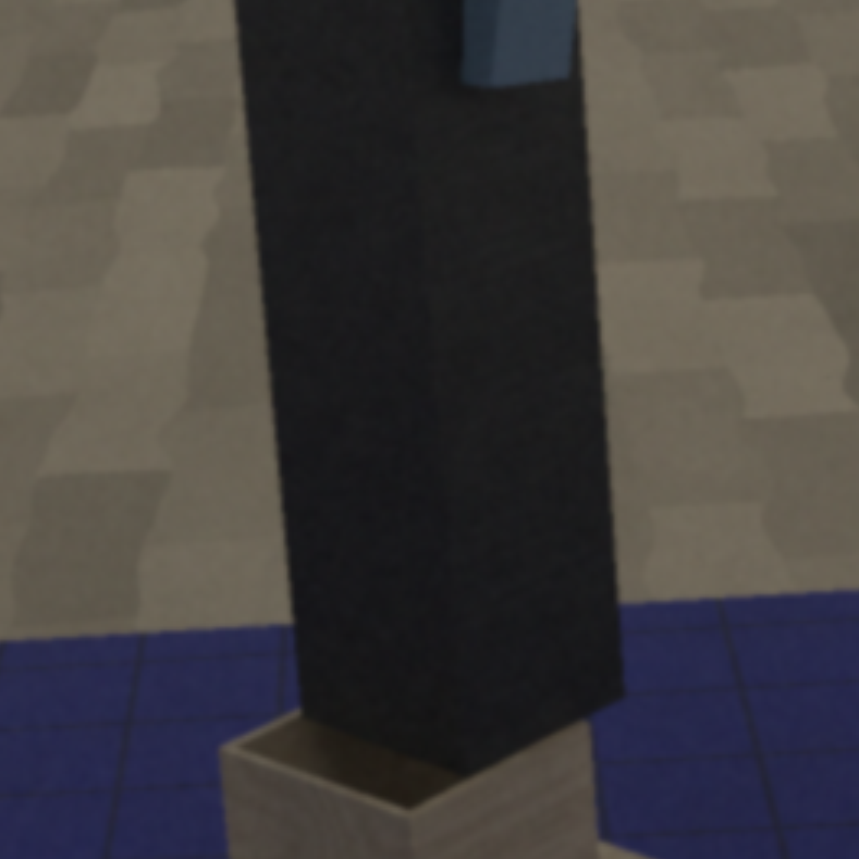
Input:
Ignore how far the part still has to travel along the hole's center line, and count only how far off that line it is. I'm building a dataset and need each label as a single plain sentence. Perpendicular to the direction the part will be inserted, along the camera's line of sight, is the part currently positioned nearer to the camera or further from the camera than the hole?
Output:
It is positioned further from the camera.
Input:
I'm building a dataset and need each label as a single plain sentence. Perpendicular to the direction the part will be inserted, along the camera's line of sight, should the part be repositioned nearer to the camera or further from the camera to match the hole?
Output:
It should be repositioned nearer to the camera.
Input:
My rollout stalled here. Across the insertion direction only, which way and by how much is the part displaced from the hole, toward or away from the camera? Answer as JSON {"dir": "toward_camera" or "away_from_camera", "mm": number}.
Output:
{"dir": "away_from_camera", "mm": 8}
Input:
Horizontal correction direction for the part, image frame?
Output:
left
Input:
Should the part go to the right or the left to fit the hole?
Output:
It should go to the left.
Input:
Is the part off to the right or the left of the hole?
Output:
It's off to the right.
